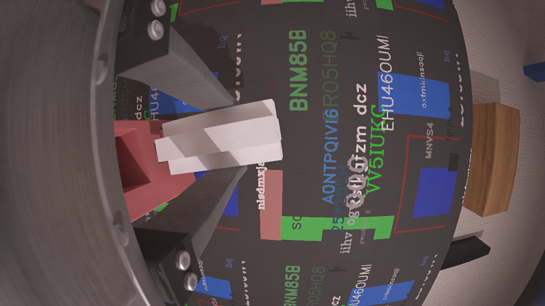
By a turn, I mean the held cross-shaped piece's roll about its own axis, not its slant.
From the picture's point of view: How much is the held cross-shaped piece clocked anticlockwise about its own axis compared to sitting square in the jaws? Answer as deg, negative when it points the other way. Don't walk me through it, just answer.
1
